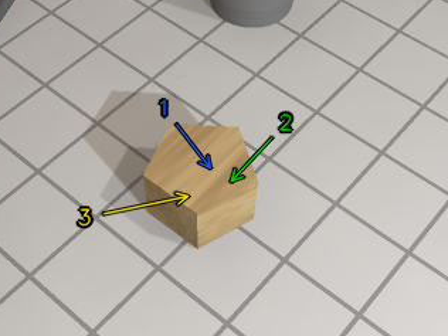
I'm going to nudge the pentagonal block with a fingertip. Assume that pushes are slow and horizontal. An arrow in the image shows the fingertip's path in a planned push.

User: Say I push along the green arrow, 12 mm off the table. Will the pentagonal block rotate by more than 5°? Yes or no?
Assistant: Yes
